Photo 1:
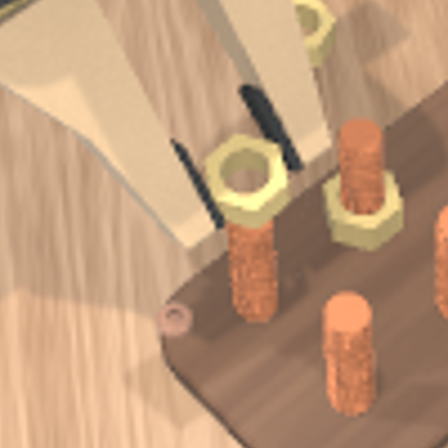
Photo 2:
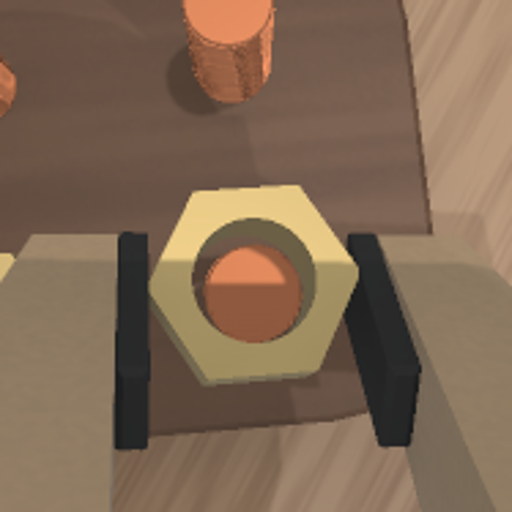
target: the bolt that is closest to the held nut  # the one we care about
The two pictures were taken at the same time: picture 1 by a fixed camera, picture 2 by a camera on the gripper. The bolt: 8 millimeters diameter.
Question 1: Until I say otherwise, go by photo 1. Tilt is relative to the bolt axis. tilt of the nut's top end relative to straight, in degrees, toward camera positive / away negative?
+7.6°

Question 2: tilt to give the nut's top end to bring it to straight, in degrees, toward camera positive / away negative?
-7.6°

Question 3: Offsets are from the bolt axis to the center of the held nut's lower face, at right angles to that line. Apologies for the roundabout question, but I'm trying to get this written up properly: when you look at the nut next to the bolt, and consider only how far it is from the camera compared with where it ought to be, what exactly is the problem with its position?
It's too far from the camera

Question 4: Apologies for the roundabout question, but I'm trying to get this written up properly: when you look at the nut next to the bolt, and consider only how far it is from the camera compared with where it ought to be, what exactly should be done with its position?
Move it closer to the camera

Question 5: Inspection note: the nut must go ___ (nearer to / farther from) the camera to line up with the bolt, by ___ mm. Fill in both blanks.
Nearer to, 0.6 mm
